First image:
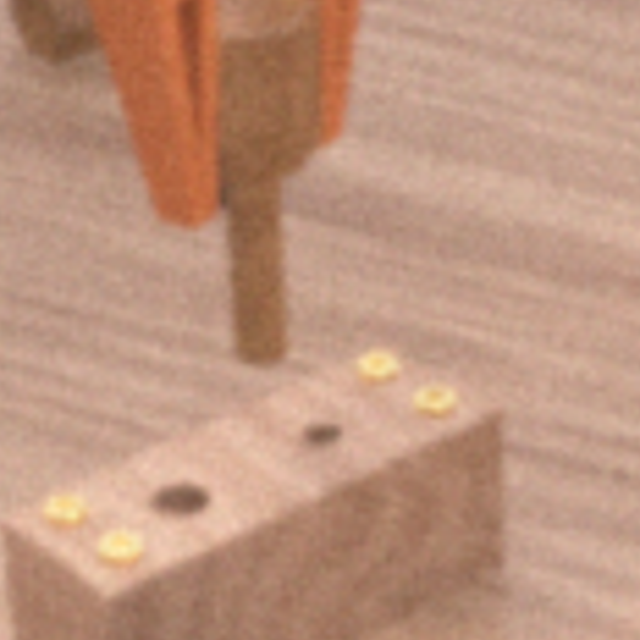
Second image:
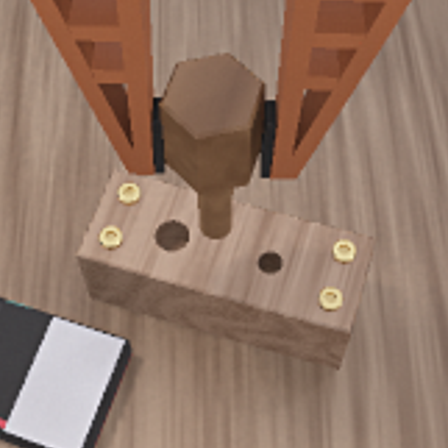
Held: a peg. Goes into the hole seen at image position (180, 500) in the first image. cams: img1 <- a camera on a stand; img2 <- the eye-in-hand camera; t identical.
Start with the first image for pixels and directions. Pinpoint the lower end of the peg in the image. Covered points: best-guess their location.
(261, 352)

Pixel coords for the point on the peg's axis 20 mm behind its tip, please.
(252, 185)

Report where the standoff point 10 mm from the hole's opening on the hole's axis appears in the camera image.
(174, 422)

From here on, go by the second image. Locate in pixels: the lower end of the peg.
(215, 224)

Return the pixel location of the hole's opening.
(172, 235)

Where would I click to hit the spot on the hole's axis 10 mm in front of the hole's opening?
(169, 211)

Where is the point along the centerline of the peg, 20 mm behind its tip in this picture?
(214, 166)

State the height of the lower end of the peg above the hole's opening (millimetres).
15.8 mm

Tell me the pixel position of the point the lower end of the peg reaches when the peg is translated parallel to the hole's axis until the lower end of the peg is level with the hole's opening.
(217, 262)

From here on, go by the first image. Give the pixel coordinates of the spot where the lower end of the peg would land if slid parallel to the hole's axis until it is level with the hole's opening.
(269, 476)

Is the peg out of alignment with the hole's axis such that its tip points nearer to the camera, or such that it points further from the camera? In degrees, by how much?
0°

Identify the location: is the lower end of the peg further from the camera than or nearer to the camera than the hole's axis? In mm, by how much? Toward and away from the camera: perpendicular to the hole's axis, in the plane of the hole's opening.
Further, 3.3 mm

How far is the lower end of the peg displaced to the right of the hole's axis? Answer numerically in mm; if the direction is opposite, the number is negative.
9.9

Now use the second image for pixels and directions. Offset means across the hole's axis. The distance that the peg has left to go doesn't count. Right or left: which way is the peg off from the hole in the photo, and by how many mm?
Right, 8.2 mm

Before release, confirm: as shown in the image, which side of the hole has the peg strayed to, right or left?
Right
